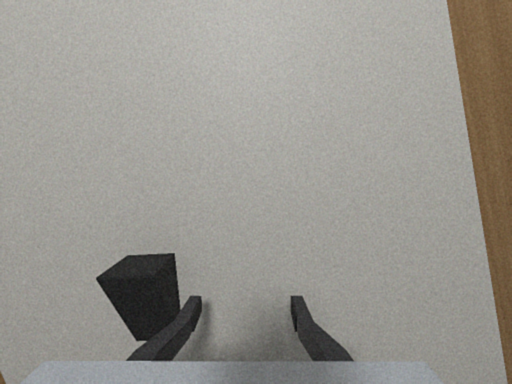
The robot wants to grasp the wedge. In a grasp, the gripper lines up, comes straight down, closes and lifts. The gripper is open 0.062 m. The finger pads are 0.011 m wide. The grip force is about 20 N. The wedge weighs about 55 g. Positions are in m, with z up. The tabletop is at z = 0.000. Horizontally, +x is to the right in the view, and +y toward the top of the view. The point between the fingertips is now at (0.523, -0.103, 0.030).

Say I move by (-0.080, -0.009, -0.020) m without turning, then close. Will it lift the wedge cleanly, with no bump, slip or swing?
Yes

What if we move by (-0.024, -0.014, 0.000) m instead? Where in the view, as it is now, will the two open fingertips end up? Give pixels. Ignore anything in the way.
(169, 321) and (256, 321)
